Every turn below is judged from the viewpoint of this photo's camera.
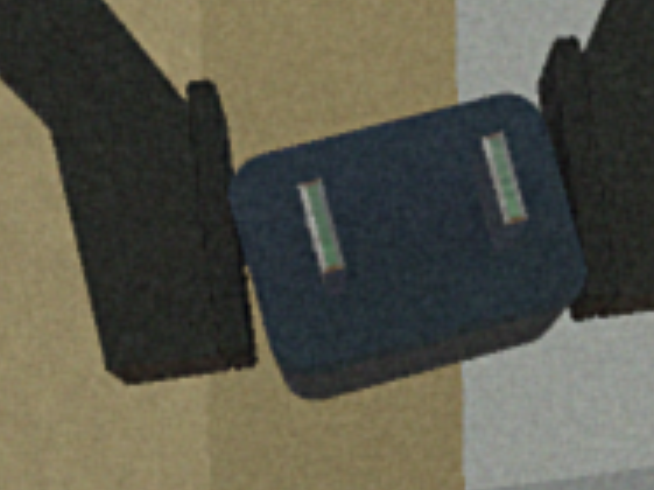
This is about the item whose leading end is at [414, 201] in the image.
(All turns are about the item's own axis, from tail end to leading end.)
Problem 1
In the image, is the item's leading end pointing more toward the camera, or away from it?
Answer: toward
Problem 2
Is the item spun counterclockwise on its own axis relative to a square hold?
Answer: yes
